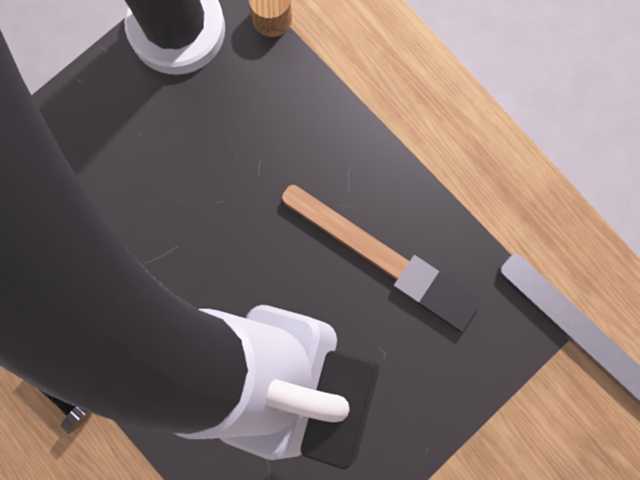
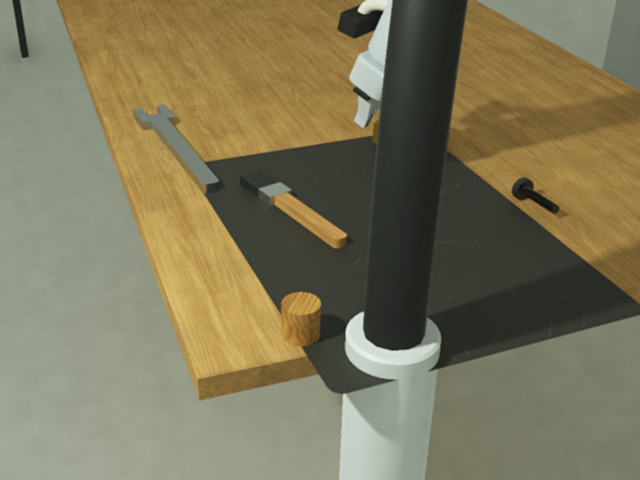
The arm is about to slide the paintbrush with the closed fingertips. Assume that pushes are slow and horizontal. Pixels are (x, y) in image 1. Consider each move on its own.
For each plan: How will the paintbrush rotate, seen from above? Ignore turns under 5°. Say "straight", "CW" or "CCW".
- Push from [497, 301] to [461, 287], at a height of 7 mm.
straight
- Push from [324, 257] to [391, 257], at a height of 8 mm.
CW
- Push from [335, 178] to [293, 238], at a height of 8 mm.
CCW
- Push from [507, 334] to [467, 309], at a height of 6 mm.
straight
